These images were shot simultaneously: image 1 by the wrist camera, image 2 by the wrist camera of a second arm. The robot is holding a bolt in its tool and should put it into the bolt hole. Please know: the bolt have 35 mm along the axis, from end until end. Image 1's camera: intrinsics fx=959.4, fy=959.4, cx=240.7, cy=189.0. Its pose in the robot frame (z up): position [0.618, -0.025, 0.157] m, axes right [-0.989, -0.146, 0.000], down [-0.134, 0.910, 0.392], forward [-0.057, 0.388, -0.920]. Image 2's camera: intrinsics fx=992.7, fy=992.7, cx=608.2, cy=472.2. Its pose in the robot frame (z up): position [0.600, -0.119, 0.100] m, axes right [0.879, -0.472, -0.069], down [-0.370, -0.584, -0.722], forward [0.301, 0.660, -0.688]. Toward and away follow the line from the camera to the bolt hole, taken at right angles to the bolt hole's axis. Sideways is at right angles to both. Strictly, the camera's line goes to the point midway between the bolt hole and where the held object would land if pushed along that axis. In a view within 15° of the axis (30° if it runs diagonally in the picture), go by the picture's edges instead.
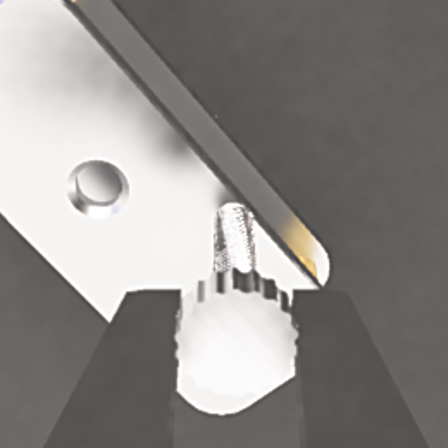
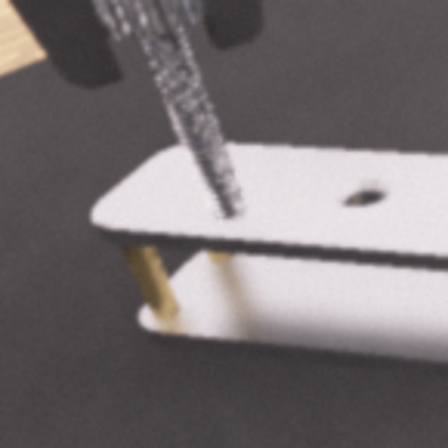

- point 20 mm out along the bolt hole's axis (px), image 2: [331, 70]
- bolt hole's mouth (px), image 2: [363, 193]
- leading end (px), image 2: [230, 213]
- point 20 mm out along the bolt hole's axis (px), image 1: [76, 248]
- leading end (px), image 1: [233, 220]
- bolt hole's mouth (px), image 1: [97, 189]

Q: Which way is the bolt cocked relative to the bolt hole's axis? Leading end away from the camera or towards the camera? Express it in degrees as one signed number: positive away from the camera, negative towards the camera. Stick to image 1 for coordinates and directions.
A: 1

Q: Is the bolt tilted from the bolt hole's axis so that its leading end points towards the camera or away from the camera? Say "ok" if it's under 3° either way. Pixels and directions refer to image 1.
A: ok
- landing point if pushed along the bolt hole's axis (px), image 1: [233, 213]
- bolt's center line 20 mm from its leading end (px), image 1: [235, 283]
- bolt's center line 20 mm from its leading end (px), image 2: [182, 88]
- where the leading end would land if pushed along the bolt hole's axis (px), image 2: [235, 228]

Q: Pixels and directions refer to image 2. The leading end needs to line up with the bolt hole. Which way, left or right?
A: right

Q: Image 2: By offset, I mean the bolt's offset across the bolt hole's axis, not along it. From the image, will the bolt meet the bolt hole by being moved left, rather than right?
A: No
